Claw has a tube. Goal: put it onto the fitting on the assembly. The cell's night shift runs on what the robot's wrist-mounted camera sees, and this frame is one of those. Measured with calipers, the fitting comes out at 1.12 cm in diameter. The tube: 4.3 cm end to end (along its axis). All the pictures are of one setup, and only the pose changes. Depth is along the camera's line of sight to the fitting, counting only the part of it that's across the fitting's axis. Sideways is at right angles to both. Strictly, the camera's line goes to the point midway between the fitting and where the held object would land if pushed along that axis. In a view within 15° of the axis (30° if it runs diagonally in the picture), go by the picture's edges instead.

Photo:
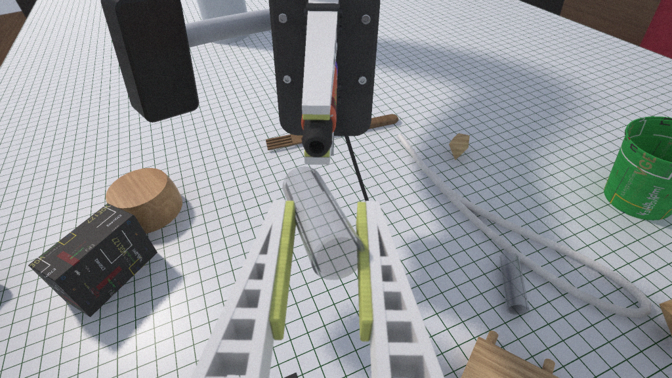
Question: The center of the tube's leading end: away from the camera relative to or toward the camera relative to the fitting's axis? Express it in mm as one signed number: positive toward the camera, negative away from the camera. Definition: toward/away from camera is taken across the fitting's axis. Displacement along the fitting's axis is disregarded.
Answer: -6.8
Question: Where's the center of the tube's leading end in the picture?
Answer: [302, 184]

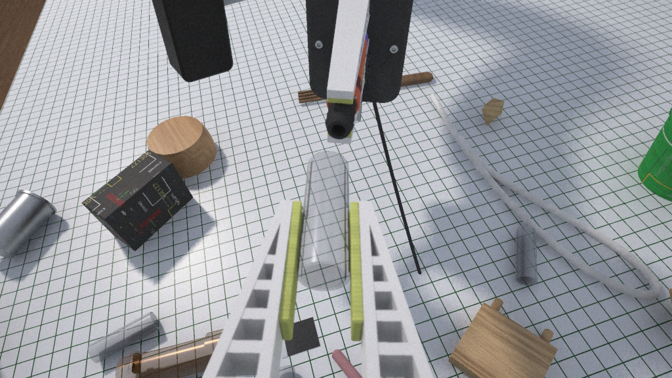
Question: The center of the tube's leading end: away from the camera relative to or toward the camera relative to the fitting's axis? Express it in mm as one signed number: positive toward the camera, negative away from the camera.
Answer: 3.1
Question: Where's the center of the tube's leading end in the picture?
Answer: [327, 166]

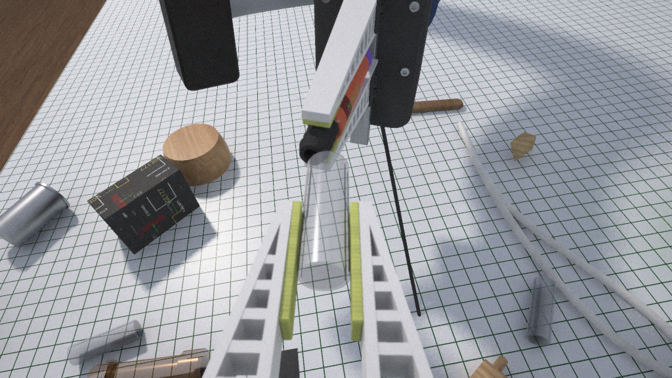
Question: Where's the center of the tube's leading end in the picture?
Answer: [327, 166]

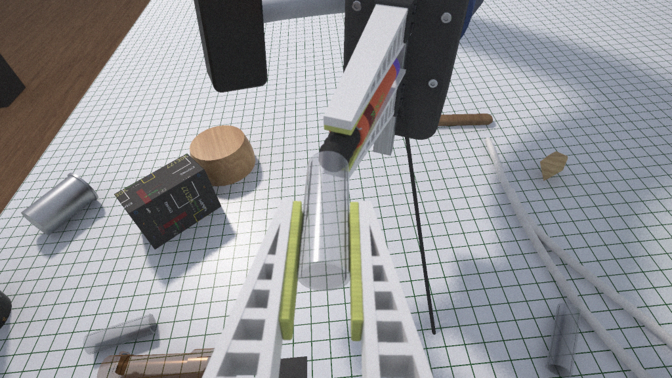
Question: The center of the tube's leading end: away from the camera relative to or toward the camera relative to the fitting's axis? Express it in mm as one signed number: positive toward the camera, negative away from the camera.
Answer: 0.0
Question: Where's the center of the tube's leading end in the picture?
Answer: [327, 166]
